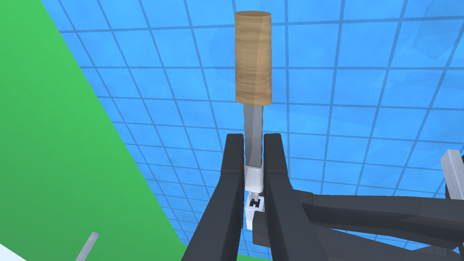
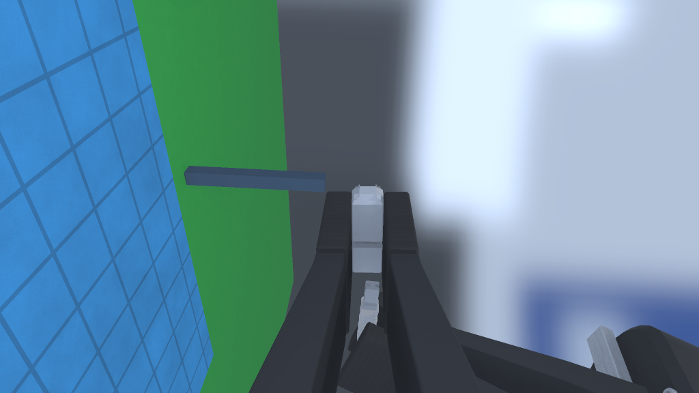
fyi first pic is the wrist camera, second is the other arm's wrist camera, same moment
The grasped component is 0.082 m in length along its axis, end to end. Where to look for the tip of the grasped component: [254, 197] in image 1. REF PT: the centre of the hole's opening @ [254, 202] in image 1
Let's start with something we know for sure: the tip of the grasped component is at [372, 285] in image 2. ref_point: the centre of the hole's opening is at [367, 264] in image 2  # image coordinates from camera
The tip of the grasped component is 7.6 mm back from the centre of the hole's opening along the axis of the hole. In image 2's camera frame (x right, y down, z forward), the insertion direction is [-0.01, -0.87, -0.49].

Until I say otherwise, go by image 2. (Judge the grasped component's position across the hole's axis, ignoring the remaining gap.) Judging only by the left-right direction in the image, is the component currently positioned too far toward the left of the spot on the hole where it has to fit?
No
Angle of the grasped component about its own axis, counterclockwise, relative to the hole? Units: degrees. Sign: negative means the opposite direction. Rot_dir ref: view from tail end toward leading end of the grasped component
1
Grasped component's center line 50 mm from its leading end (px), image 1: [253, 109]
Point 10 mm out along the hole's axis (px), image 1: [254, 191]
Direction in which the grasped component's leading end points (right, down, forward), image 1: [0.06, 0.74, 0.67]
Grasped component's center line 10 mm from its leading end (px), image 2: [369, 310]
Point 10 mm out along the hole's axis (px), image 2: [366, 291]
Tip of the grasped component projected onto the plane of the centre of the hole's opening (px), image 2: [372, 264]
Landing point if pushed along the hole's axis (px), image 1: [254, 205]
